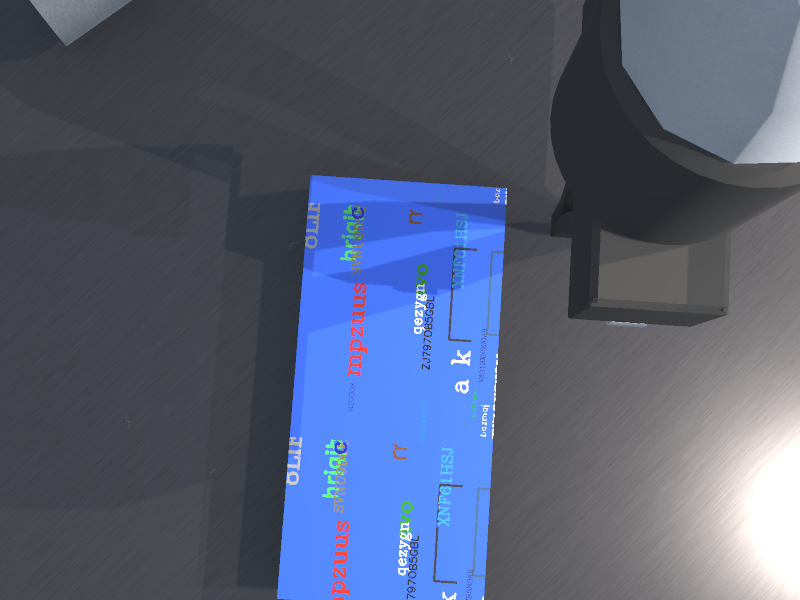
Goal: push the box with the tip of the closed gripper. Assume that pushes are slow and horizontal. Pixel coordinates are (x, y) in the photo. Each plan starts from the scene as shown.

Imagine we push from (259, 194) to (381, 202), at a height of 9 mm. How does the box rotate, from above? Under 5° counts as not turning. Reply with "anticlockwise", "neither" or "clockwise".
clockwise

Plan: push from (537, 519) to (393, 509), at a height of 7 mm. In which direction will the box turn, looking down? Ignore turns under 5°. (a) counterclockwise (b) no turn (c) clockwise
c

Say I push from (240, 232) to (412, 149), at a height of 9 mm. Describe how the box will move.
It slides, and turns clockwise by about 25° (seen from above).

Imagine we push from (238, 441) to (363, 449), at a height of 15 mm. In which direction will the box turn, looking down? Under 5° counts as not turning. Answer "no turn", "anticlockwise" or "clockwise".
anticlockwise

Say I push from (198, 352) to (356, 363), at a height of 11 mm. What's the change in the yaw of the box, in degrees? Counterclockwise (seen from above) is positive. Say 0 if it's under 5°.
-6

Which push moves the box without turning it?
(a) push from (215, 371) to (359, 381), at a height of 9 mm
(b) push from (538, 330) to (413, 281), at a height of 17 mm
(a)
